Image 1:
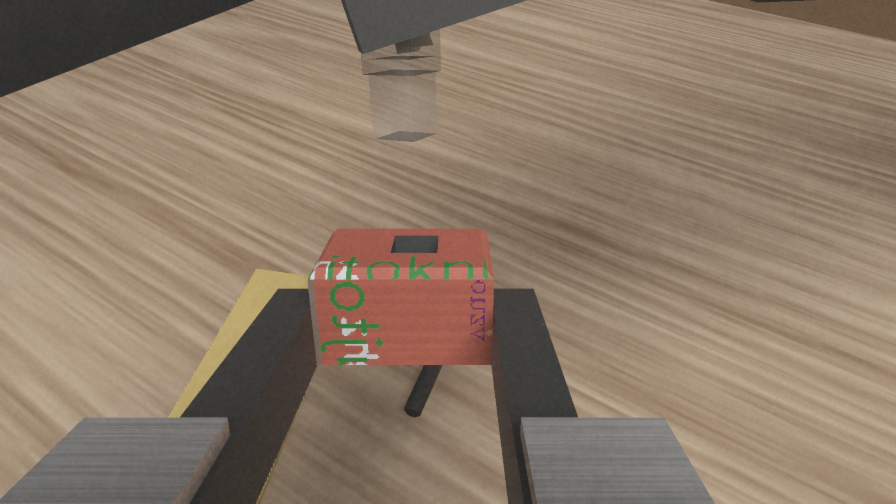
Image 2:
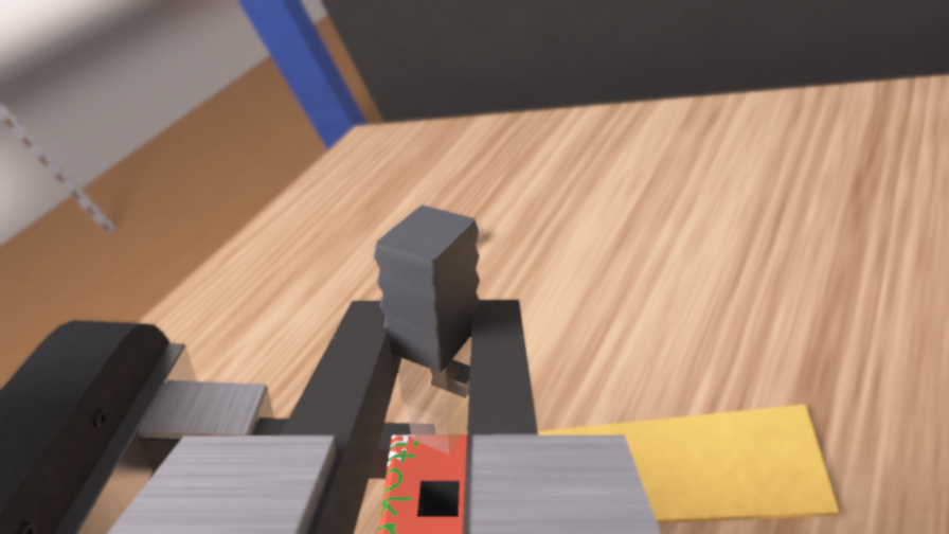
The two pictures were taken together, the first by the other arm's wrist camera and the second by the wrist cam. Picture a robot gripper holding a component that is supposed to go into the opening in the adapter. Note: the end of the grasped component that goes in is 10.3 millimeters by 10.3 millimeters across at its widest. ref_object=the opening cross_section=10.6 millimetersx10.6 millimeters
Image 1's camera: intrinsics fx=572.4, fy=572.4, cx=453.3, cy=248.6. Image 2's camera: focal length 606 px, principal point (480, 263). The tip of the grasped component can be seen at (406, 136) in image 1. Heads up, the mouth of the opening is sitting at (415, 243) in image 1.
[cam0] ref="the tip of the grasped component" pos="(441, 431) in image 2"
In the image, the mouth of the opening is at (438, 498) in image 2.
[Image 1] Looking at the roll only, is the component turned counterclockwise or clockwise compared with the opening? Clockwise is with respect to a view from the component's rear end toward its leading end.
clockwise
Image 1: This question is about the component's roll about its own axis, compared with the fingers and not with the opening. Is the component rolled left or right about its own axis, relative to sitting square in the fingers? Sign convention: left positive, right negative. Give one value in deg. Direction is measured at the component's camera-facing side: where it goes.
27
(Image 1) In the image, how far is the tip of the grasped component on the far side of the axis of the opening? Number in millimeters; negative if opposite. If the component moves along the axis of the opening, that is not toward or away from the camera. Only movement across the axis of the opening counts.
2.1
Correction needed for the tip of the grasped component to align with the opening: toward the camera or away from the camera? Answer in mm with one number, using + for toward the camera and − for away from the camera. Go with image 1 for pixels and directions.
2.1
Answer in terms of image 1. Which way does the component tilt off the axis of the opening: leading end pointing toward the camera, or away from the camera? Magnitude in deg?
1° toward
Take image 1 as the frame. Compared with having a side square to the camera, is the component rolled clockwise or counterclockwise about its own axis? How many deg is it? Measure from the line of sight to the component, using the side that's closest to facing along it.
32° clockwise
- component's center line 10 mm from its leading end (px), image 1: (403, 89)
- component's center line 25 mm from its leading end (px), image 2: (435, 354)
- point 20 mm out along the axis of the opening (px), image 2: (433, 449)
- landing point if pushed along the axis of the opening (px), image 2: (446, 492)
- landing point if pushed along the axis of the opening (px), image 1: (409, 240)
